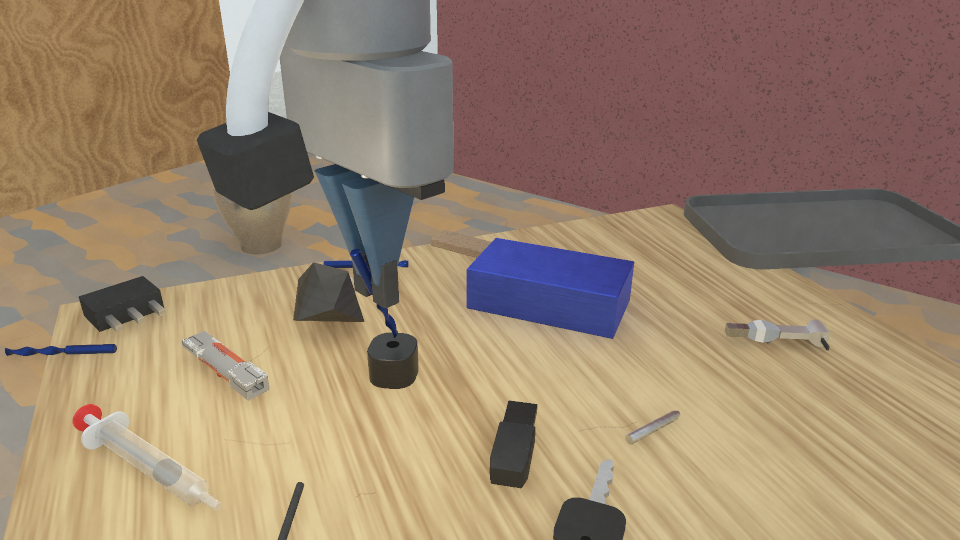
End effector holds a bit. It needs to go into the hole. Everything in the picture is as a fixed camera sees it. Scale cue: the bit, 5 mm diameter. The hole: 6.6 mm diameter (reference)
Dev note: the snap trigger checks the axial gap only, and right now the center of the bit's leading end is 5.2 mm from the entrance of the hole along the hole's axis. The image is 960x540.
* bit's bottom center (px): [395, 334]
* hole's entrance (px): [392, 344]
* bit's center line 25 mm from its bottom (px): [378, 299]
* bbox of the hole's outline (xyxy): [386, 340, 399, 347]
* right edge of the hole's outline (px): [399, 343]
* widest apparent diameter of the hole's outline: 13 px
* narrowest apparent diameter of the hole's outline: 7 px
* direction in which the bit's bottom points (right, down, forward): [0.25, 0.72, 0.64]
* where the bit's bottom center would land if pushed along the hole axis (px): [396, 342]
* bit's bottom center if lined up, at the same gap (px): [392, 335]

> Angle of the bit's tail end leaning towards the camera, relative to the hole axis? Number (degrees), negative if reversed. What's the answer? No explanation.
12

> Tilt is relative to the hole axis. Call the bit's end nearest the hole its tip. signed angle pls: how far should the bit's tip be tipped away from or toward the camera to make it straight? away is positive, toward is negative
-12°

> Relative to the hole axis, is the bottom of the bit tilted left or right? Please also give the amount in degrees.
17° right

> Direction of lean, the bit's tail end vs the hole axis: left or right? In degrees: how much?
17° left
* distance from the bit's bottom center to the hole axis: 0.2 cm
